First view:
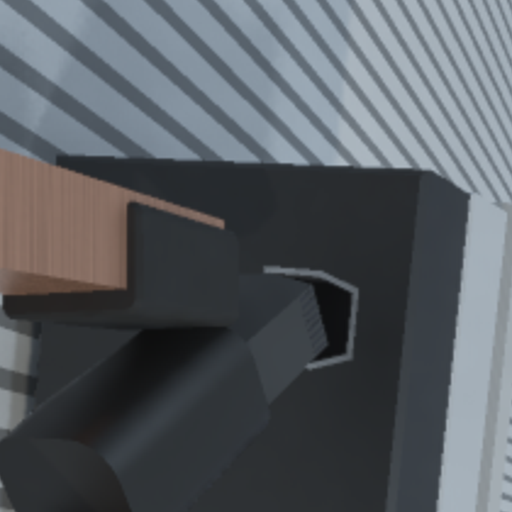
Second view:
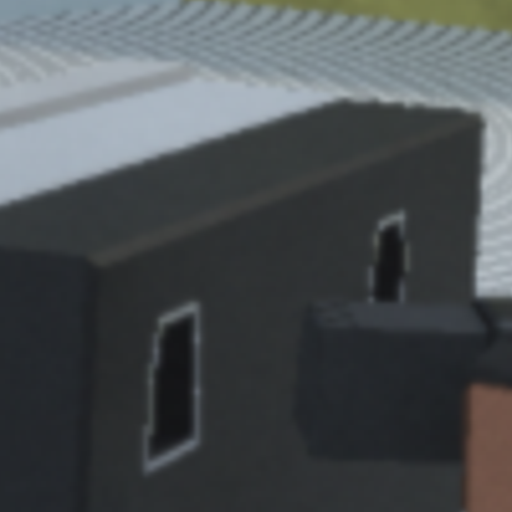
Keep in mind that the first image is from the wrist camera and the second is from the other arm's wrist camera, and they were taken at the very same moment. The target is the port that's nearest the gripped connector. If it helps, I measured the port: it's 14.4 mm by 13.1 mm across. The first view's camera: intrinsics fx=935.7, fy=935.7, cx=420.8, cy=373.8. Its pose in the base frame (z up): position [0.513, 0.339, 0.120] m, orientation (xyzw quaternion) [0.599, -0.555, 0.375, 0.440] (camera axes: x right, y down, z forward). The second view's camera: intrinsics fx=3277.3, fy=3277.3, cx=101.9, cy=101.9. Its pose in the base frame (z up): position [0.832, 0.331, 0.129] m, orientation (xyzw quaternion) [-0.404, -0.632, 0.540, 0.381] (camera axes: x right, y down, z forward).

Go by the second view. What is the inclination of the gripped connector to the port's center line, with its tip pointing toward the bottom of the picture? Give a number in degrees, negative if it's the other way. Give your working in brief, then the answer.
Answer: Tip at (307, 375)
10 mm back along its center line: (401, 378)
If it were straight, that would be at (399, 386)
The difference has a component of 8.4 px toward the top of the picture
At about 9.71 px/mm, that's 8.4 / 9.71 = 0.9 mm
Its tail end leans asin(0.9 / 10) = 5° that way, so its tip points toward the bottom of the picture
Final answer: 5
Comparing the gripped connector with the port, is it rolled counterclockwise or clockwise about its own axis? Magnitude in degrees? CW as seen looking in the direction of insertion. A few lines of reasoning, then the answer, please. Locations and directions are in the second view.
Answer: Across its tip, its midline runs from (300, 436) to (313, 312)
Matched to the port, that would run from (302, 439) to (311, 310)
So it's rolled about 7° counterclockwise
Final answer: counterclockwise, 7°
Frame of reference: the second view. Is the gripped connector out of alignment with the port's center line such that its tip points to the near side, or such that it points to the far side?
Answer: near side
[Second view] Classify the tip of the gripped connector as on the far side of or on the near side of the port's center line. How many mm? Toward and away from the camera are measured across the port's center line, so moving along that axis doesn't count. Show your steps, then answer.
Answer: The second view: tip at (307, 375), port at (174, 384)
The first view: tip at (277, 315), port at (306, 319)
Let g be the gap along the axis, d the offset away from the second view's camera, and s the offset downward in the second view
s ≈ -2.8 mm
In the second view it looks 13.5 mm out along the axis: 0.94 g + 0.34 d = 13.5
In the first view it looks 0.0 mm across the axis (down is positive): 0.98 d - 0.21 s = 0.0
Solving: g = 14.6 mm, d = -0.6 mm
Final answer: near side, 0.6 mm
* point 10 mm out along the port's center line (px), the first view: (274, 315)
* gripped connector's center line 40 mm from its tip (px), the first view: (85, 484)
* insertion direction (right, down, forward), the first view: [0.33, 0.00, 0.94]
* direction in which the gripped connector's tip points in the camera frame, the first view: [0.36, -0.48, 0.80]
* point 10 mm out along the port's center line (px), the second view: (263, 396)
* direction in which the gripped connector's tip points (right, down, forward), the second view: [-0.99, -0.05, -0.12]
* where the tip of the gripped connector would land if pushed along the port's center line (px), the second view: (175, 358)
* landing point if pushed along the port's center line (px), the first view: (323, 320)
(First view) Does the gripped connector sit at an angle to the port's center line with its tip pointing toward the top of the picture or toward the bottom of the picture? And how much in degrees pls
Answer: up, 29°
